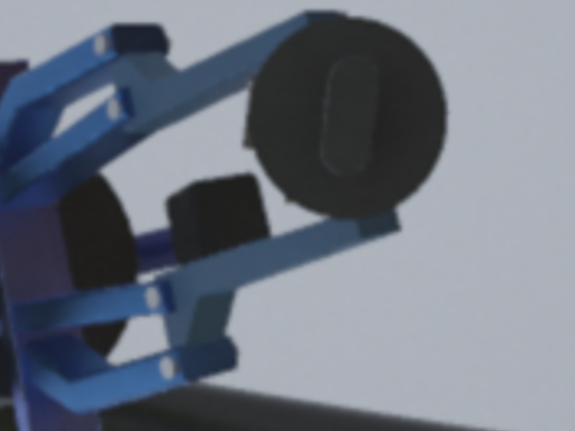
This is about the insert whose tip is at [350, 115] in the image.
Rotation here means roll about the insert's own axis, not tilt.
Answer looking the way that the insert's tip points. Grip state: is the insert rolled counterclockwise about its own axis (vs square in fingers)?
Yes

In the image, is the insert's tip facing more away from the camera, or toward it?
Toward

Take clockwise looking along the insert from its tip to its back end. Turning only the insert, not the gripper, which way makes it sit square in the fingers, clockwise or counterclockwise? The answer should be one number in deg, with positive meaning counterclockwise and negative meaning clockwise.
19.9
